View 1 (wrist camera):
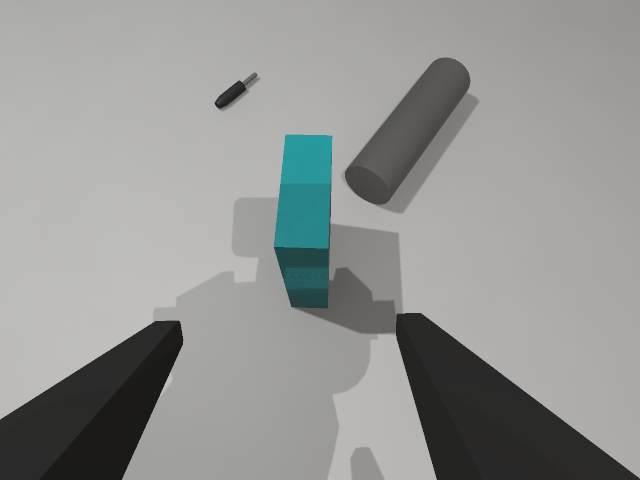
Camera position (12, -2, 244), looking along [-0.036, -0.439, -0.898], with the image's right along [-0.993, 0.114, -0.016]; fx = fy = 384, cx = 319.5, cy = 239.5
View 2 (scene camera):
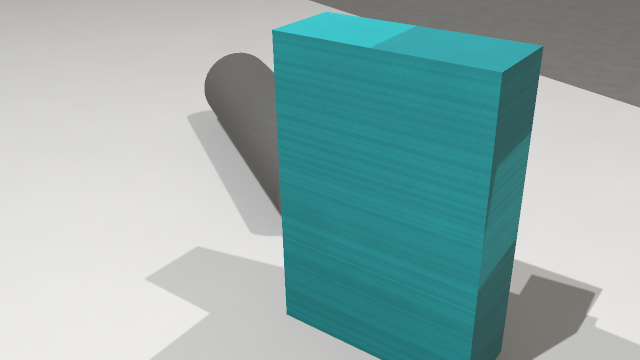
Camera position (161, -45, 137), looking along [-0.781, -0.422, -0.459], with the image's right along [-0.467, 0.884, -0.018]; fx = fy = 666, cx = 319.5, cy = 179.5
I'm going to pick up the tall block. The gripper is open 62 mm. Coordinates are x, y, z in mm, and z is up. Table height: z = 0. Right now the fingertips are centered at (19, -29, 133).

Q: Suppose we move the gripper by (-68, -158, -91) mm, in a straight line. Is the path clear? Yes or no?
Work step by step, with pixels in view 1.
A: Path of the gripper's tip: (288, 327) to (380, 119)
Height above the table: 133 mm to 42 mm
After 82 mm, a finger hits the tall block at (277, 206).
Answer: No
